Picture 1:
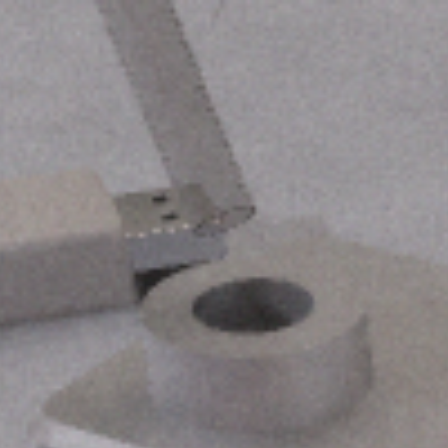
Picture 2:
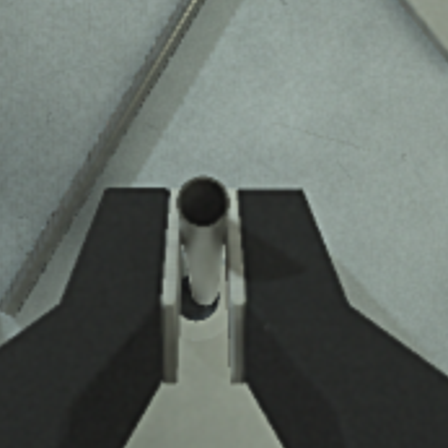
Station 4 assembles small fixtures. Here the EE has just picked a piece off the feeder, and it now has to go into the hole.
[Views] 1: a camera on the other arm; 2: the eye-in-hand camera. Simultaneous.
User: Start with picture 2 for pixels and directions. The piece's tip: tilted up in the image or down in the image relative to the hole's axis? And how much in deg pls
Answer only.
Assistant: 18° down
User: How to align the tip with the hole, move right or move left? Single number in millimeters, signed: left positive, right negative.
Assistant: 2.0
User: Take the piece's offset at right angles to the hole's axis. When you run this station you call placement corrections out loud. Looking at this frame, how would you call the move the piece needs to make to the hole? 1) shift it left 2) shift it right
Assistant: 1
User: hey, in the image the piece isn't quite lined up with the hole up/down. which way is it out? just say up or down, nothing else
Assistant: up
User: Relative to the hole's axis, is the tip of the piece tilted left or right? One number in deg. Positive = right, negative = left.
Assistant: 0
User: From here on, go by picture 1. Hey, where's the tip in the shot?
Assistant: x=224, y=221
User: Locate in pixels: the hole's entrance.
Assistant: x=253, y=305
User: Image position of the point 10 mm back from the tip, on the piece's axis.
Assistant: x=177, y=107
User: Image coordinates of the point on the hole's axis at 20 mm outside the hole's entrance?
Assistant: x=226, y=75
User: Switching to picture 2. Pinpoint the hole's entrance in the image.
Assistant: x=196, y=297
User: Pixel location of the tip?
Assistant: x=204, y=291
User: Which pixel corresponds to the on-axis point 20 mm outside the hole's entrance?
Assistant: x=195, y=321
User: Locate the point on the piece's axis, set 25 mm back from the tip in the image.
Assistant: x=204, y=280
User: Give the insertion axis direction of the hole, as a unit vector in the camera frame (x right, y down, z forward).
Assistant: [0.02, 0.00, 1.00]
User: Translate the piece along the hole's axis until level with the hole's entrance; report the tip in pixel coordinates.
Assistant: x=204, y=285
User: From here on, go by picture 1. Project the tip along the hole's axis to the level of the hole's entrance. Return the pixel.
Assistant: x=233, y=291
